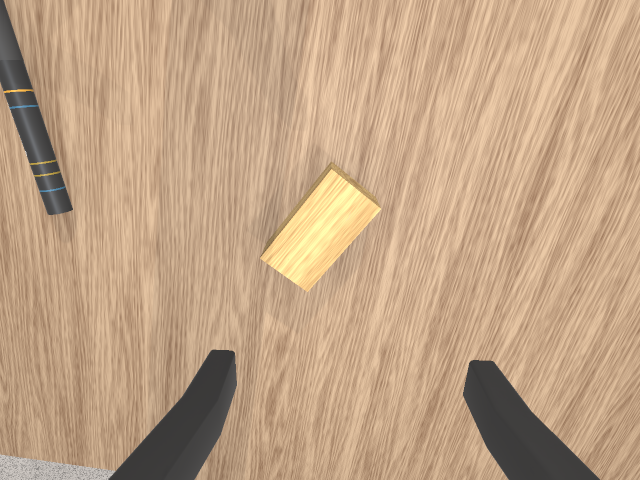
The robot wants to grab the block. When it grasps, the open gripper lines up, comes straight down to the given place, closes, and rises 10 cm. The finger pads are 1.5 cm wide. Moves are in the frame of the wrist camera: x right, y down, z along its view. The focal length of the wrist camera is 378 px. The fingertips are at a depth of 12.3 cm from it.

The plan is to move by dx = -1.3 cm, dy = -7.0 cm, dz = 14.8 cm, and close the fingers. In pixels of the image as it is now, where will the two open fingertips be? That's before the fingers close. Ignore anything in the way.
(264, 201) and (368, 205)

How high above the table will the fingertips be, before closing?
0.6 cm

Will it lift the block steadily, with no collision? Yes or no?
No
